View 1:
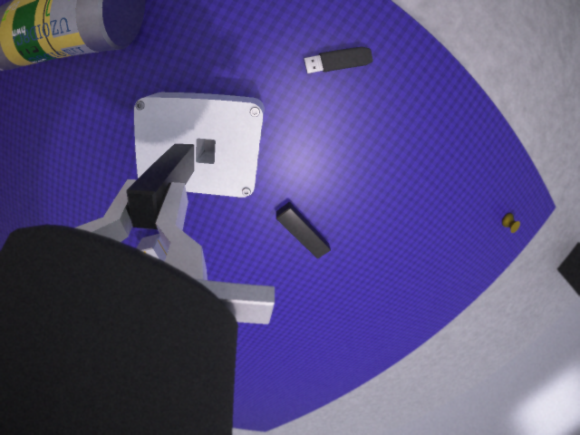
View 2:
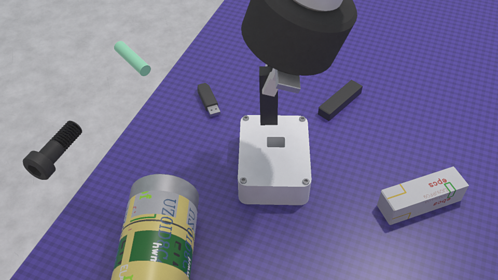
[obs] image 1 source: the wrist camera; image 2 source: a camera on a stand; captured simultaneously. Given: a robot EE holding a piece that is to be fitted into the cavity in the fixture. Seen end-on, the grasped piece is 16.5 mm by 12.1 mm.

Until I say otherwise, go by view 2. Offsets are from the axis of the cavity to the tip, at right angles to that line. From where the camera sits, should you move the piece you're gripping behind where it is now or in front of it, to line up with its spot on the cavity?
Behind

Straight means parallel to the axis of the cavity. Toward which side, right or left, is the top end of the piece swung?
left

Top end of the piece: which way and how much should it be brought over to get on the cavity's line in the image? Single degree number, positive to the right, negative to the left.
1.7°

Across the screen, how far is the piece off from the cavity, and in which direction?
8 mm to the left
